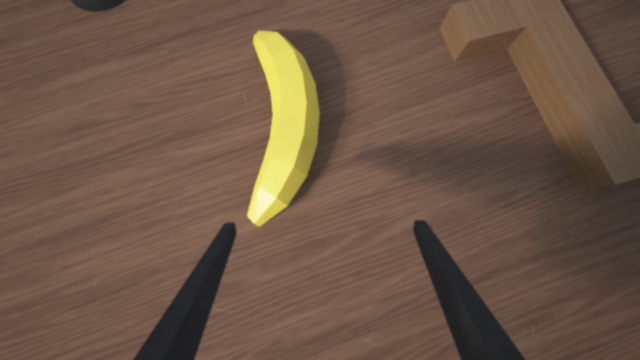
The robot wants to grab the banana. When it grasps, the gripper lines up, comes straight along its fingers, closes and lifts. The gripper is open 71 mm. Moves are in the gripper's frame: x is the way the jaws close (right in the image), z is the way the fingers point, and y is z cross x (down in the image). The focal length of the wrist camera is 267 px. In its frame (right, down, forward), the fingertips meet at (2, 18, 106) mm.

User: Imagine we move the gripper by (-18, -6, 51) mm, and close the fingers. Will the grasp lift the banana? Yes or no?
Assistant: No
